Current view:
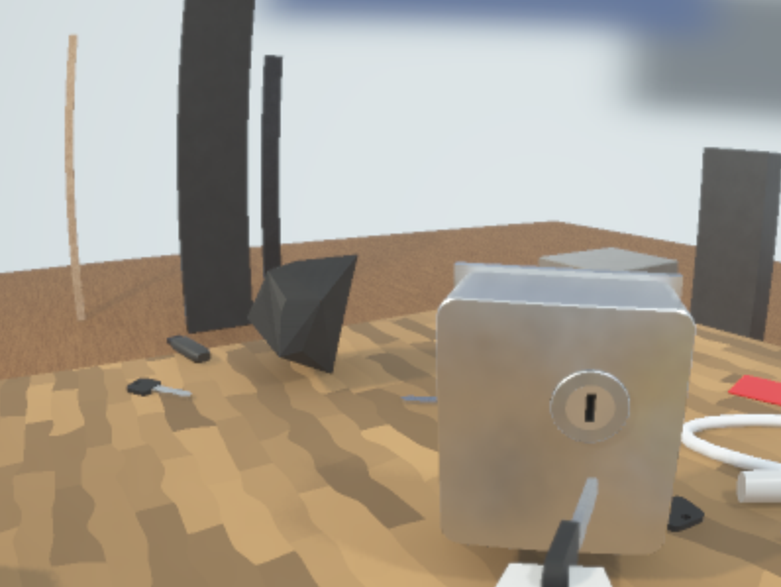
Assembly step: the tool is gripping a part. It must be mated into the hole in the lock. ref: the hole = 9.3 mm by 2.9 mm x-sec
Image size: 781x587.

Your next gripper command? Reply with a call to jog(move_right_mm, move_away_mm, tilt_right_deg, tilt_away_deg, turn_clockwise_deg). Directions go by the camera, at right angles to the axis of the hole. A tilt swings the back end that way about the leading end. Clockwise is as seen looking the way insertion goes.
jog(0.2, -4.0, 10, 6, 1)
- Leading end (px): (593, 488)
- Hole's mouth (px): (590, 408)
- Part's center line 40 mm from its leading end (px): (558, 584)
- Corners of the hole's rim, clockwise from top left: (586, 393), (596, 393), (594, 422), (584, 421)
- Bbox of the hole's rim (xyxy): [584, 393, 596, 422]
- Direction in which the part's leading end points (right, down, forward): [0.23, -0.08, 0.97]
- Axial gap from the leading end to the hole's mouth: 37 mm
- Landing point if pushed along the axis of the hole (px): (590, 420)
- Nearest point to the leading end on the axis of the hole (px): (593, 474)
